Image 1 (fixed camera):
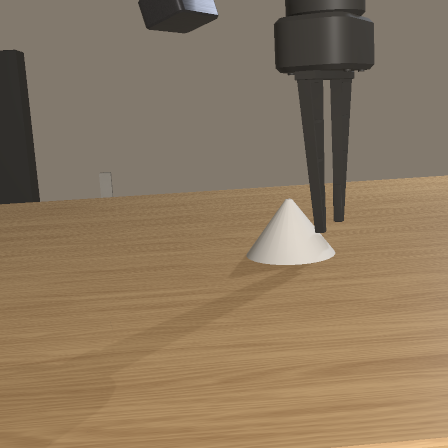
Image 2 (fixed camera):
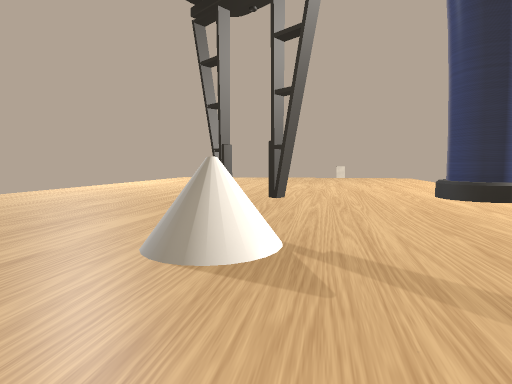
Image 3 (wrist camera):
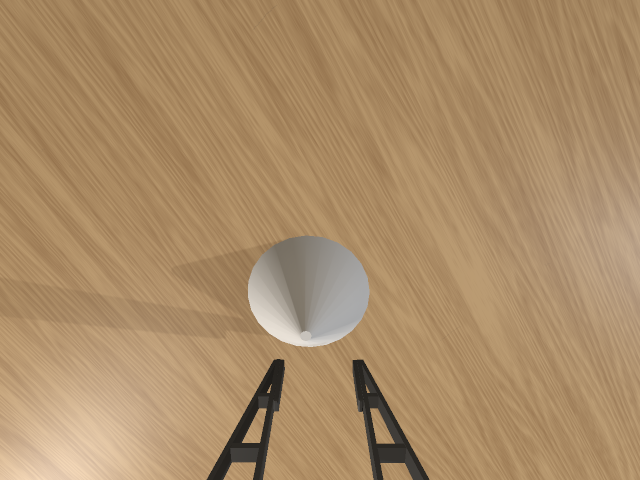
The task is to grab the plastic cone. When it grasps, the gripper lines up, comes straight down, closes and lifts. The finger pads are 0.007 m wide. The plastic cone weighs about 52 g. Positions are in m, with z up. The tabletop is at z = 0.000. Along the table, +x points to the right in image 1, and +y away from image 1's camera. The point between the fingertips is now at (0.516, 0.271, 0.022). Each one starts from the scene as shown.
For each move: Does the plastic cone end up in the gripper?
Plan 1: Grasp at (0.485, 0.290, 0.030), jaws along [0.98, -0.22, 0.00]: No.
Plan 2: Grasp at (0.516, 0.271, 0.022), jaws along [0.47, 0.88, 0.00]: No.
